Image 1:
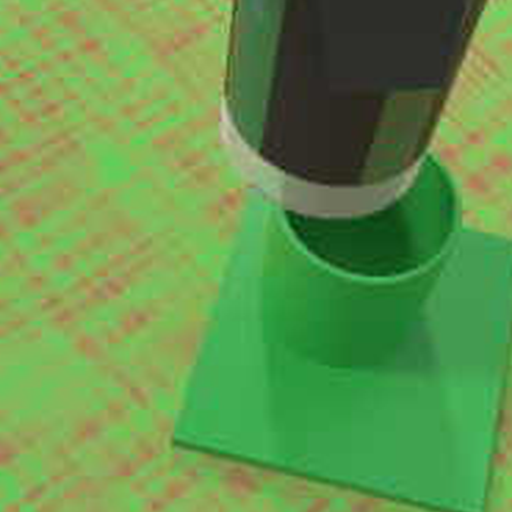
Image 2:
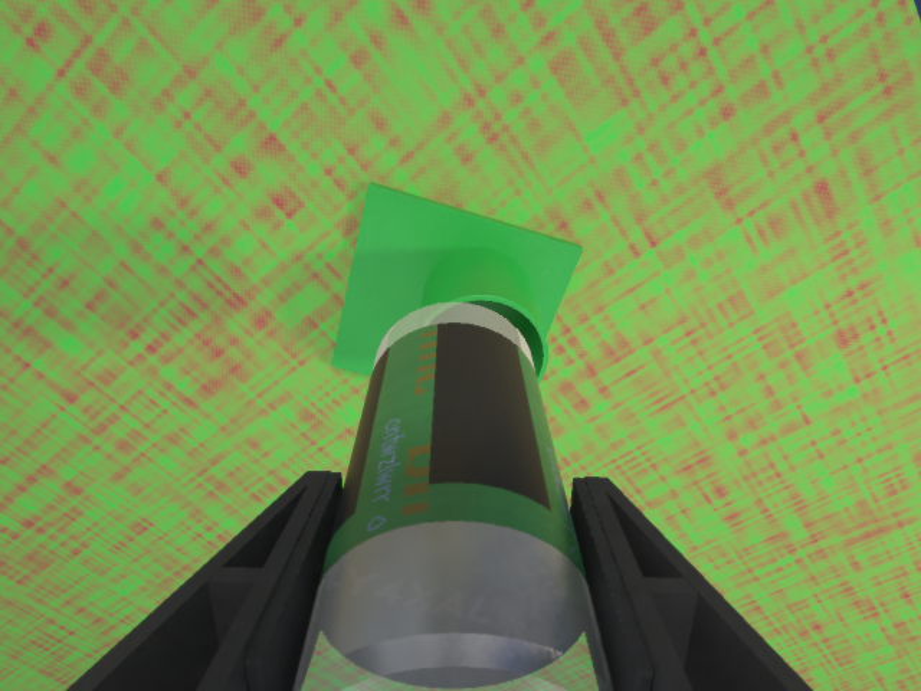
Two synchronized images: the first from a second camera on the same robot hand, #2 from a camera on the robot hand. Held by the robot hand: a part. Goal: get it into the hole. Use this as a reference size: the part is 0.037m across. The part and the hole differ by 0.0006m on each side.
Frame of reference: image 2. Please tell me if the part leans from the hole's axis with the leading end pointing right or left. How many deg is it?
1° left
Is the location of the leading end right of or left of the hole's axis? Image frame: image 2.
Left
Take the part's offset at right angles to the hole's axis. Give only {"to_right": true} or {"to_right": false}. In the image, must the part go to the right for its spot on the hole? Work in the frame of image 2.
{"to_right": true}
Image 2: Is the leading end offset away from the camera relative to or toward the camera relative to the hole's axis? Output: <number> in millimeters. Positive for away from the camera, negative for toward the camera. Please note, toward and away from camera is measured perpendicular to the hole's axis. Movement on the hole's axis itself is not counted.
-14.6
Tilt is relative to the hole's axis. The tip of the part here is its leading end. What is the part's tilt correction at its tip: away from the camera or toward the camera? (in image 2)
The tip needs 2° away from the camera.
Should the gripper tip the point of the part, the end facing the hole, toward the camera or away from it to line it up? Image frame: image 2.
Away from it
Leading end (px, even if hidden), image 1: [322, 139]
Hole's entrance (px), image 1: [369, 199]
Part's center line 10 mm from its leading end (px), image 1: [331, 103]
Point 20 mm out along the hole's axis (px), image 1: [386, 143]
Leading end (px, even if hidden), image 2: [453, 368]
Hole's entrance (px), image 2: [480, 358]
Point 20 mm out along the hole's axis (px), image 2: [482, 395]
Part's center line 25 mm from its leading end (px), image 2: [453, 438]
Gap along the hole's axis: 30.5 mm
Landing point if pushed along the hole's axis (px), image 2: [456, 314]
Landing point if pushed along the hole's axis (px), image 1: [304, 226]
